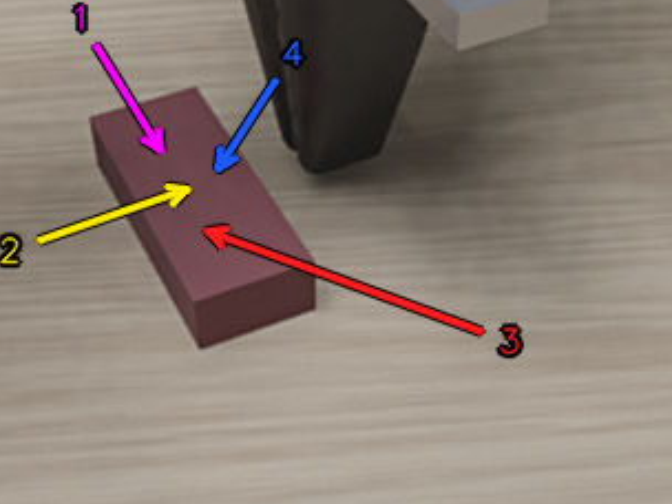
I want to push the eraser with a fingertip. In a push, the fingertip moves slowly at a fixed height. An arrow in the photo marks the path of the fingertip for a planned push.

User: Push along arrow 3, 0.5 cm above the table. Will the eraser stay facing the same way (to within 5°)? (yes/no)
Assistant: no
